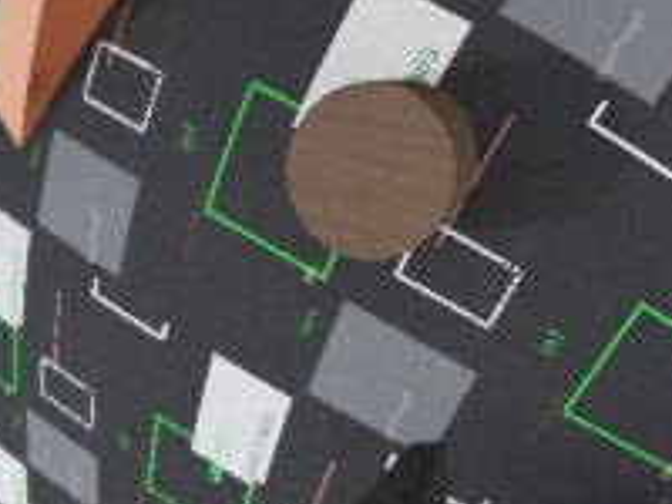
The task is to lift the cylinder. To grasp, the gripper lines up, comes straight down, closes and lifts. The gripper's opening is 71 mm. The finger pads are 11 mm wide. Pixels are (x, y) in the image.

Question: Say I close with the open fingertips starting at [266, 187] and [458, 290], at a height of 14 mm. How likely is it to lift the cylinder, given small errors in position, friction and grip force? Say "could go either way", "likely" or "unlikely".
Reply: unlikely
